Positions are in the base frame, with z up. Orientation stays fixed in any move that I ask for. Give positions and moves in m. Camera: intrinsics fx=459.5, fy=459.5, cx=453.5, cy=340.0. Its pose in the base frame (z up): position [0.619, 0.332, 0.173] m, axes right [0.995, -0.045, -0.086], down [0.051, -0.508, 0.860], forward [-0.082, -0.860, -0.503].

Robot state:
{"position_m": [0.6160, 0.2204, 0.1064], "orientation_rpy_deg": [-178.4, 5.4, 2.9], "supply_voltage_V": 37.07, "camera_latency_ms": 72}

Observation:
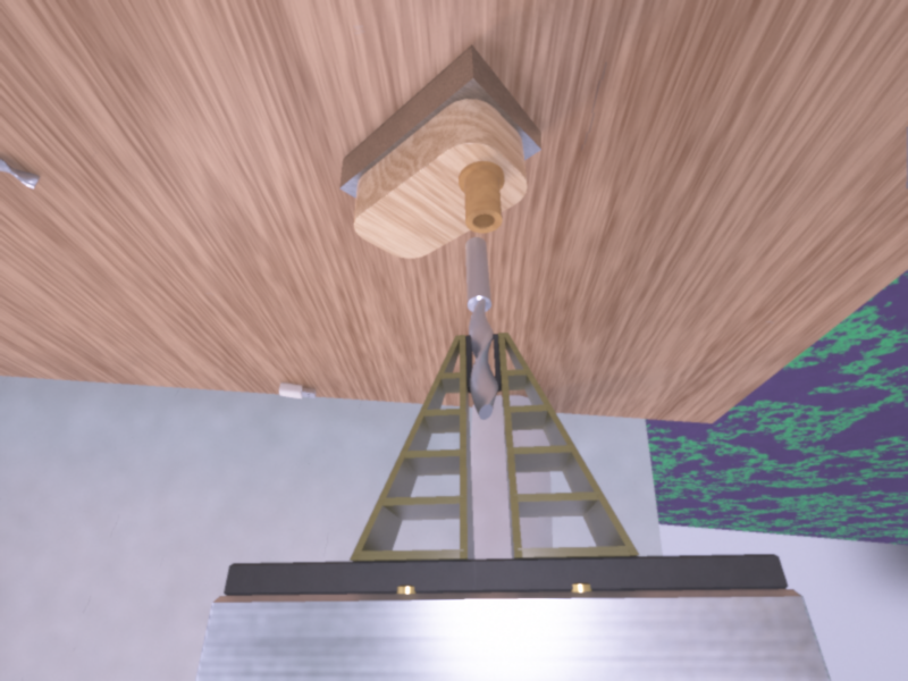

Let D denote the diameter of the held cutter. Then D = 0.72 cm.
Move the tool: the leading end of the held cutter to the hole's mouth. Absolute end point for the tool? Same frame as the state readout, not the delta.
[0.6182, 0.2221, 0.0973]
